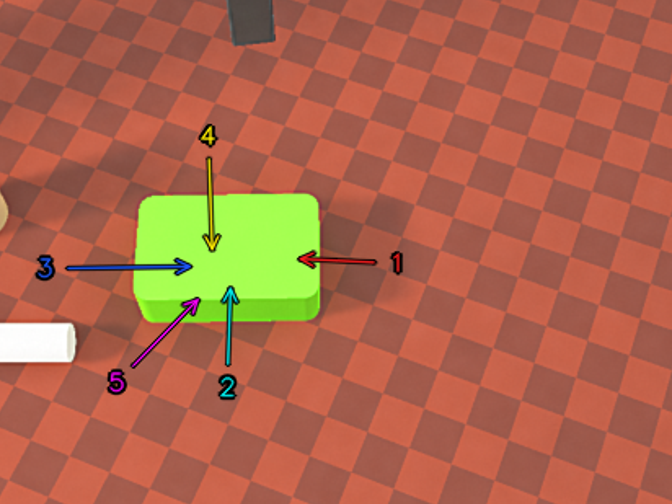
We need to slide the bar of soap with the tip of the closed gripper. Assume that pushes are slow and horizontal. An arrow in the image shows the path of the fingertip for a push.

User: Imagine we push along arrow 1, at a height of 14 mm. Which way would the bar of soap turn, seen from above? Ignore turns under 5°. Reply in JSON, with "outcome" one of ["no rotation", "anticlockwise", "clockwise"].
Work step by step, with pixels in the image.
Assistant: The push goes from (374, 262) to (300, 258).
In the image, it goes mostly left.
The center of mass is at (229, 258).
The push's line passes through the center of mass.
Pushing left, through the center of mass, slides it with almost no turn.
Answer: {"outcome": "no rotation"}
